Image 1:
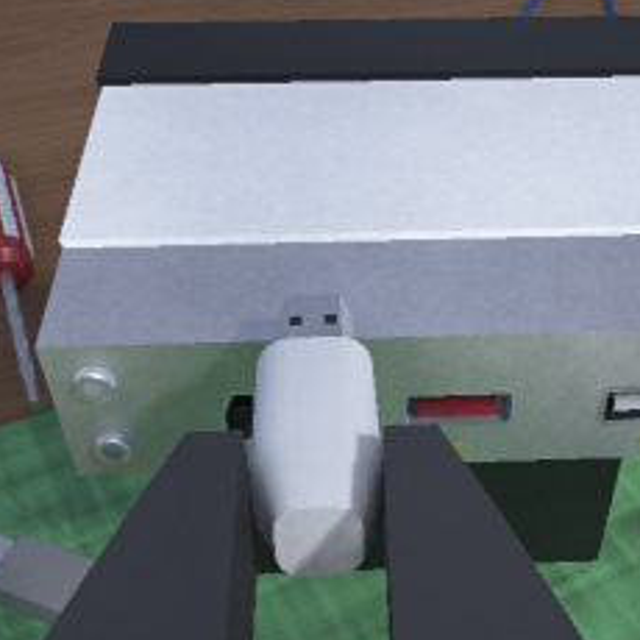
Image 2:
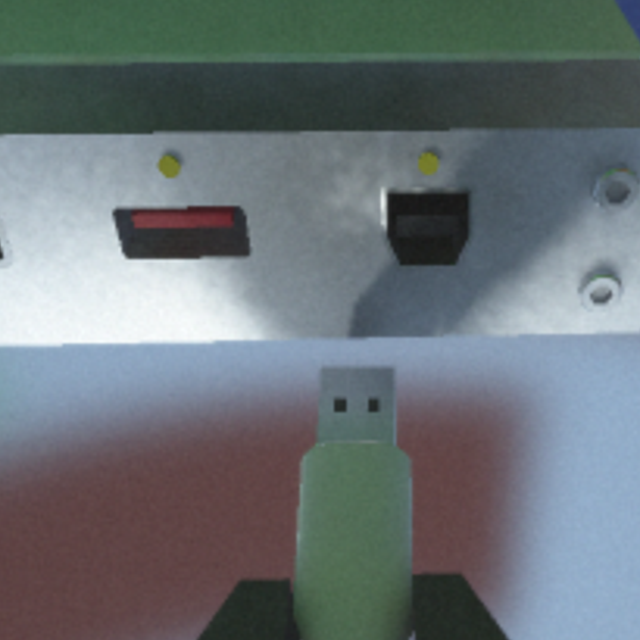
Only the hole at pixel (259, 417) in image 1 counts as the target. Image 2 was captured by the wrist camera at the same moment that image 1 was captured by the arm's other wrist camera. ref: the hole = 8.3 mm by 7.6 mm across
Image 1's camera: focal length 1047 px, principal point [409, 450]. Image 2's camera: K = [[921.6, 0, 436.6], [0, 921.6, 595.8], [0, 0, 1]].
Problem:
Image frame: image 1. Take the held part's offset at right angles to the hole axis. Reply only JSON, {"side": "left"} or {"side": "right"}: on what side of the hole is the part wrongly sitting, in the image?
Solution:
{"side": "right"}
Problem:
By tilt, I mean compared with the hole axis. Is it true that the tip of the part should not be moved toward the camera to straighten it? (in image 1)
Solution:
No
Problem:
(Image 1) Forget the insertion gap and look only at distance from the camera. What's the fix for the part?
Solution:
Move it away from the camera.
